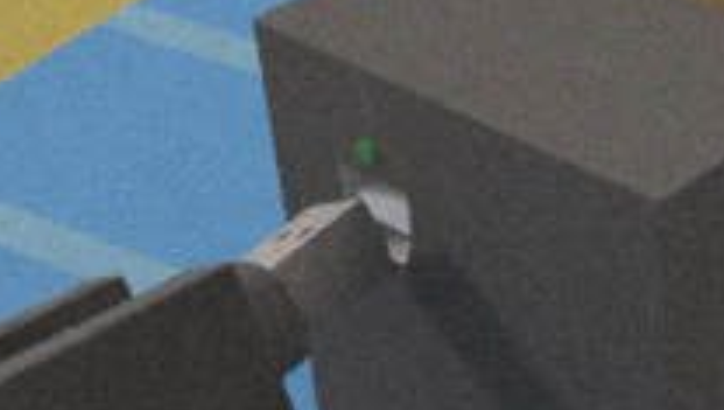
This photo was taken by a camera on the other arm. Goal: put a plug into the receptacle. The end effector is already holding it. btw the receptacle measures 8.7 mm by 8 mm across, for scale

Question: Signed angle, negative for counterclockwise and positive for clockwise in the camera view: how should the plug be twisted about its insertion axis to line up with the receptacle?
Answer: 27°

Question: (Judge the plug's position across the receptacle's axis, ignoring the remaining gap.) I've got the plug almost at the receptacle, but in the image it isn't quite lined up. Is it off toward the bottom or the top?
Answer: bottom

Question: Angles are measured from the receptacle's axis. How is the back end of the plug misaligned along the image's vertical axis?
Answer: Tilted down

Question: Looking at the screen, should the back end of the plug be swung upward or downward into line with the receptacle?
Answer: upward

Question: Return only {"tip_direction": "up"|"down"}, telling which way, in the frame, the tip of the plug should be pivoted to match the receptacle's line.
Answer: {"tip_direction": "down"}
